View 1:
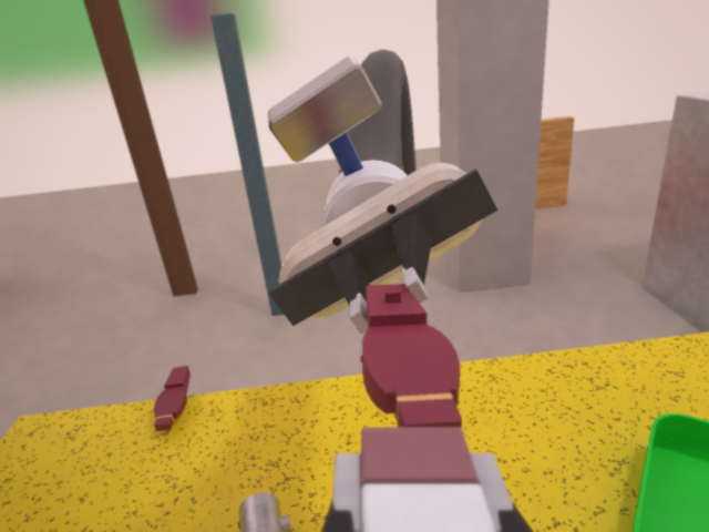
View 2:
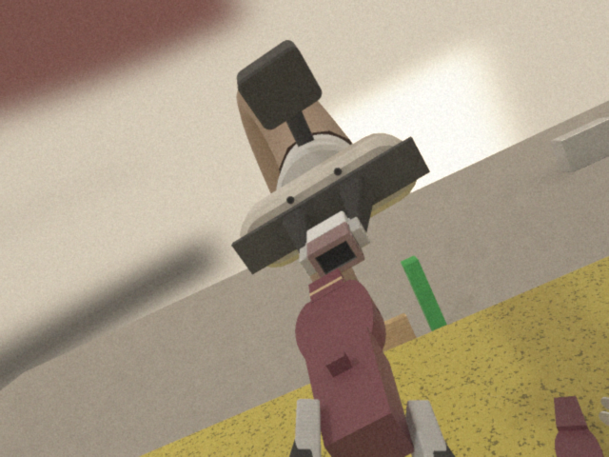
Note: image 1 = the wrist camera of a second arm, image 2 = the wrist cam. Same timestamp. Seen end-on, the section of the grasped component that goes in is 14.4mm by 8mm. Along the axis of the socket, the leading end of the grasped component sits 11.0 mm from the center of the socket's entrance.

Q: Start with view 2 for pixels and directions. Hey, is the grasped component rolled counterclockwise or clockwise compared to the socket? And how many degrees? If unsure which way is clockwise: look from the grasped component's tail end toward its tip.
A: clockwise, 1°
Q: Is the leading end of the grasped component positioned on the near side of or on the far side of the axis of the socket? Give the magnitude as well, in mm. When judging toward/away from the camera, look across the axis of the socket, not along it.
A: far side, 6.3 mm
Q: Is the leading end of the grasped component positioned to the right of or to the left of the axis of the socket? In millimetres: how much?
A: left, 4.8 mm
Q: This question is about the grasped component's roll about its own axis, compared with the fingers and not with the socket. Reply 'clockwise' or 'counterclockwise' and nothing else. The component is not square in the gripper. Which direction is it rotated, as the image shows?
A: counterclockwise
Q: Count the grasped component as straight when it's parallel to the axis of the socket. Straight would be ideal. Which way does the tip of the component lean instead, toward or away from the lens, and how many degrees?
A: Away from the lens, 2°
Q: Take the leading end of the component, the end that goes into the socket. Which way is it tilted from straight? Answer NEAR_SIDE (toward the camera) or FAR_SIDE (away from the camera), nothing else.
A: FAR_SIDE
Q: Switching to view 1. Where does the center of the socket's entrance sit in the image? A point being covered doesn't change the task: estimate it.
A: (410, 455)
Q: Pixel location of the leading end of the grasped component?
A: (433, 436)
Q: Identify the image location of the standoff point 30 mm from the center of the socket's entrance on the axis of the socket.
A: (398, 379)
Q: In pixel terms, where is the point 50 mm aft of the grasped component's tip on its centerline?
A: (400, 339)
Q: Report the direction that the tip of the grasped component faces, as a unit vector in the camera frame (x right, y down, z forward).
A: [0.07, 0.32, -0.94]
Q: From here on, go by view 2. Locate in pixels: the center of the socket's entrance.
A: (335, 257)
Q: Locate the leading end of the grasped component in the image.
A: (327, 283)
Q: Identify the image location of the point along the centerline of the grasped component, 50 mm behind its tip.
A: (345, 351)
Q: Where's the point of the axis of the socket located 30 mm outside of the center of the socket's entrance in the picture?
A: (340, 289)
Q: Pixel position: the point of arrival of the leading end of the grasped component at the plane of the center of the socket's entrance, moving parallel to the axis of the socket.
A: (326, 272)
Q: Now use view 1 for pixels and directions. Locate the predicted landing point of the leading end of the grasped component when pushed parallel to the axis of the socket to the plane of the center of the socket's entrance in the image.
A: (441, 469)
